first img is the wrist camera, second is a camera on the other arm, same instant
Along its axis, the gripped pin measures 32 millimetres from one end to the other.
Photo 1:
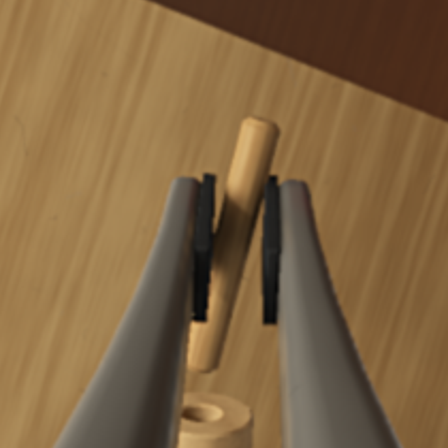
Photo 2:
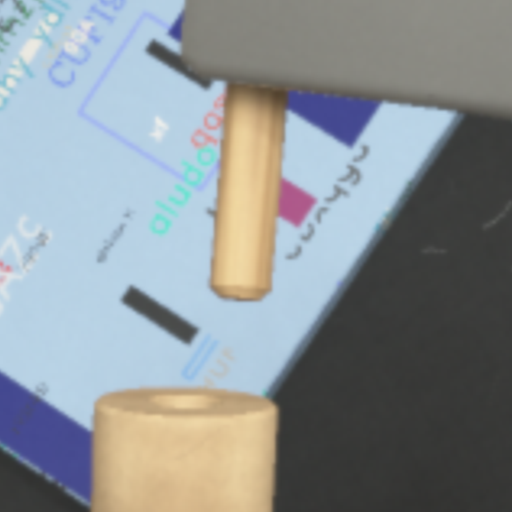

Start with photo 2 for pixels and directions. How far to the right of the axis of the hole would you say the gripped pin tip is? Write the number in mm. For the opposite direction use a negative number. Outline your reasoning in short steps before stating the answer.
Tip at (239, 299), hole at (185, 401)
Gap along the axis ≈ 8.0 mm
Pushed straight in, it lands at (234, 406)
Its miss has a component of 49.3 px to the right
Scale that way ≈ 13.17 px/mm
Offset = 49.3 / 13.17 = 3.7 mm
Final answer: 3.7
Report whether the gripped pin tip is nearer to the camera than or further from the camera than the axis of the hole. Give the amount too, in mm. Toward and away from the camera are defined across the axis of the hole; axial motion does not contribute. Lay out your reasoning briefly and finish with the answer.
Photo 2: tip at (239, 299), hole at (185, 401)
Photo 1: tip at (199, 368), hole at (200, 412)
Let g be the gap along the axis, d the offset away from photo 2's camera, and s the offset to the right in photo 2
s ≈ 3.7 mm
In photo 2 it looks 7.5 mm out along the axis: 0.99 g + 0.17 d = 7.5
In photo 1 it looks -0.3 mm across the axis (right is positive): 0.92 d + 0.38 s = -0.3
Solving: g = 7.9 mm, d = -1.9 mm
Final answer: nearer, 1.9 mm
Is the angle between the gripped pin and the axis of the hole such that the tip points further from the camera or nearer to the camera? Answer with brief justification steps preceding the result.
If it were straight, the gripped pin would be seen about 83° from end-on
It's seen about 95° from end-on
Its back end leans 95 - 83 = 12° further from the camera, so its tip points nearer to the camera
Final answer: nearer
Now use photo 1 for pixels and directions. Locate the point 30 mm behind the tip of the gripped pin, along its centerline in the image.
(258, 138)
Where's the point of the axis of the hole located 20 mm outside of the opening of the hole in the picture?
(205, 267)
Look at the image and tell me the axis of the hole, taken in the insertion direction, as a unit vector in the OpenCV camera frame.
[-0.01, 0.93, 0.38]
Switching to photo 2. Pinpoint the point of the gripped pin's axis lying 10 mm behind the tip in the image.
(251, 159)
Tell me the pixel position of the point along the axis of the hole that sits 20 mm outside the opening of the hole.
(195, 126)
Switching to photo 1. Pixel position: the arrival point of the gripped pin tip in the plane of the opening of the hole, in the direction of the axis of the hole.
(197, 425)
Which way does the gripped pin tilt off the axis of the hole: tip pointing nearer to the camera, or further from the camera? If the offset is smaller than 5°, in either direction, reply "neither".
neither
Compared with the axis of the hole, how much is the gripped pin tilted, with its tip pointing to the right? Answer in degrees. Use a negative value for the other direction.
-12
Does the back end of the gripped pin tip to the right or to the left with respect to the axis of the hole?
right
